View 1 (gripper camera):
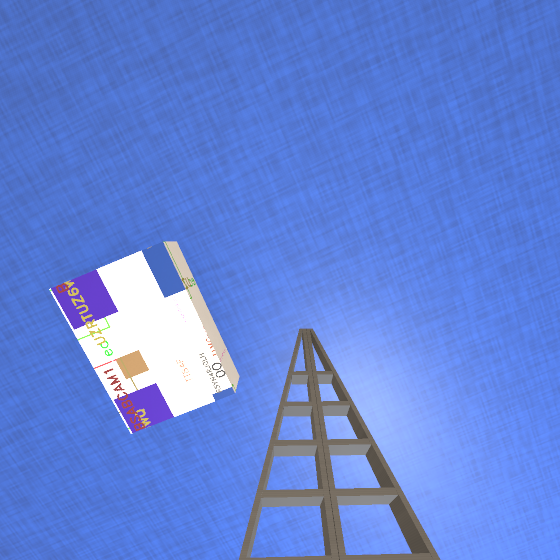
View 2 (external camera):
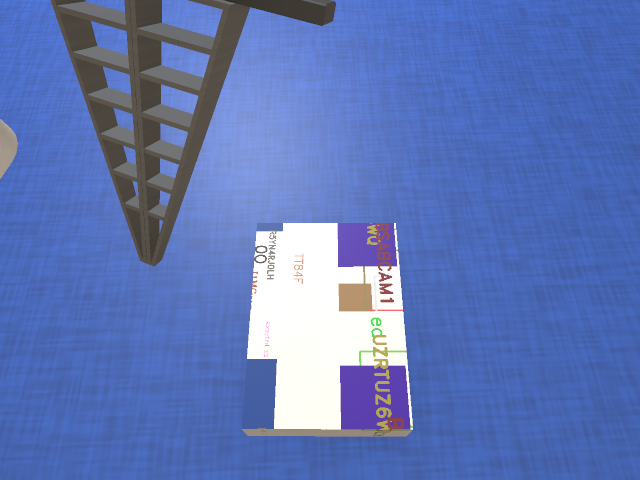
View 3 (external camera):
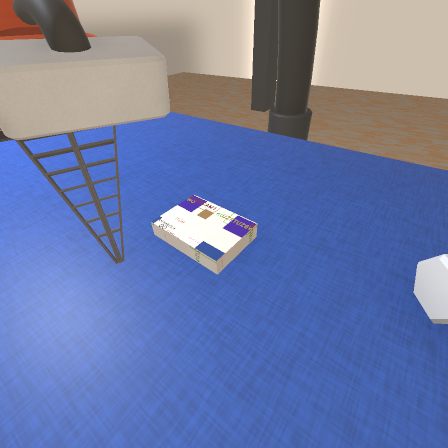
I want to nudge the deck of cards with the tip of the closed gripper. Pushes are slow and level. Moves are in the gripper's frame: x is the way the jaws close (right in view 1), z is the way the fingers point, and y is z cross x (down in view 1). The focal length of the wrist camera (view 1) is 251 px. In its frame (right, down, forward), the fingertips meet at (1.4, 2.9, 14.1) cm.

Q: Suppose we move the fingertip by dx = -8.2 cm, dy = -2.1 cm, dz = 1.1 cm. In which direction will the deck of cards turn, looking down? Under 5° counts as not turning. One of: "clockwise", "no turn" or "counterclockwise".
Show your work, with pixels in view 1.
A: The push goes from (305, 332) to (153, 290).
In view 1, it goes mostly left.
The center of mass is at (153, 337).
The push's line passes above the center of mass.
Pushing left, above the center of mass, turns it counterclockwise.
Answer: counterclockwise
